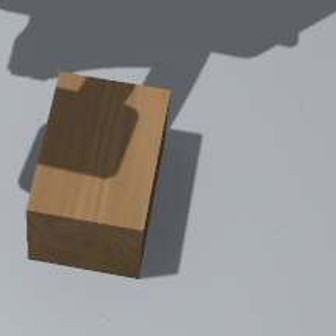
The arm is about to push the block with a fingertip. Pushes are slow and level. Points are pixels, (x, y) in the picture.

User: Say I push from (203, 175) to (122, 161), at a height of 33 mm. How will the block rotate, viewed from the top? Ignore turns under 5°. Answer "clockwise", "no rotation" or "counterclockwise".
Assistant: no rotation
